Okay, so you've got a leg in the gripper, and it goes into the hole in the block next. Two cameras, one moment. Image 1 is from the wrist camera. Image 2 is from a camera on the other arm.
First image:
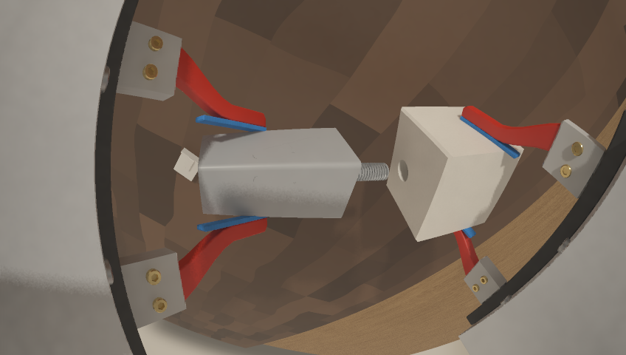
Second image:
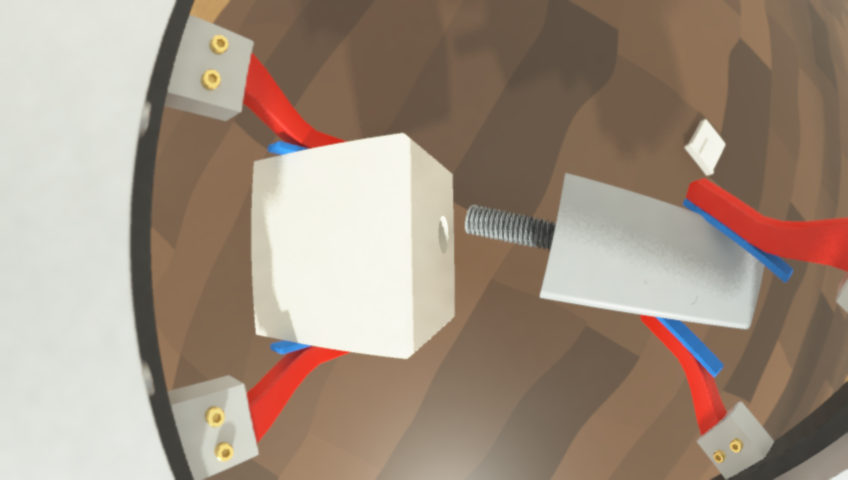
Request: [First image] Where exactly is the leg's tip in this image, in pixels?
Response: x=384, y=171
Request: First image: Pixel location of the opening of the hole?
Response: x=402, y=170
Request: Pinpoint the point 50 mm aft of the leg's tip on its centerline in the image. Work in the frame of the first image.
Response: x=271, y=172
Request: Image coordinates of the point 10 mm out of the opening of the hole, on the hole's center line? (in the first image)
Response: x=381, y=173
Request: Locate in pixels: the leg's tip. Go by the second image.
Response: x=470, y=218
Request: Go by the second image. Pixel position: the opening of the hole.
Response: x=443, y=235
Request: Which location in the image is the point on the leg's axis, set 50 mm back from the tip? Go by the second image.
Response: x=658, y=260
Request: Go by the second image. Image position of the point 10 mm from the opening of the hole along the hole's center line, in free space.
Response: x=483, y=234
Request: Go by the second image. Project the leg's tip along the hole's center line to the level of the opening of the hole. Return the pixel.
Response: x=449, y=219
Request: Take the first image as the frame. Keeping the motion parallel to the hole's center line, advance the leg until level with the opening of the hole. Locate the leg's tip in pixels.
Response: x=395, y=170
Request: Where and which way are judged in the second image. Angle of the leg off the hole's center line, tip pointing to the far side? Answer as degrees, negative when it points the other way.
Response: 8
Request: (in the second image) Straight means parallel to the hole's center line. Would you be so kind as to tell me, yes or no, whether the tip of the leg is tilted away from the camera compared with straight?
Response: Yes
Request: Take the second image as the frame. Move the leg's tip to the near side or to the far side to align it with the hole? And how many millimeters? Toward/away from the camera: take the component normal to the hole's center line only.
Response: Near side, 6 mm
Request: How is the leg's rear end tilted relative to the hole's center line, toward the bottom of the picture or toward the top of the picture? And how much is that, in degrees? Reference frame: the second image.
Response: Down, 13°
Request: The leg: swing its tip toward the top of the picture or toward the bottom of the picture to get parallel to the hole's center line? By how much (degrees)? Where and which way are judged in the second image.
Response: Down, 13°
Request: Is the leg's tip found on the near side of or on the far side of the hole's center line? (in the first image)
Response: Far side
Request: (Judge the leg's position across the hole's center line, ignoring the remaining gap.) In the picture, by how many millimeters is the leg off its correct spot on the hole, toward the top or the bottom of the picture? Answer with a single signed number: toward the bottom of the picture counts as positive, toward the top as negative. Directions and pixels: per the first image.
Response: -1 mm
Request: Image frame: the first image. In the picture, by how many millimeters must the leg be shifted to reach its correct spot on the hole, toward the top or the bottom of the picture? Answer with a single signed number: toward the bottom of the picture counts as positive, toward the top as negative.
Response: +1 mm
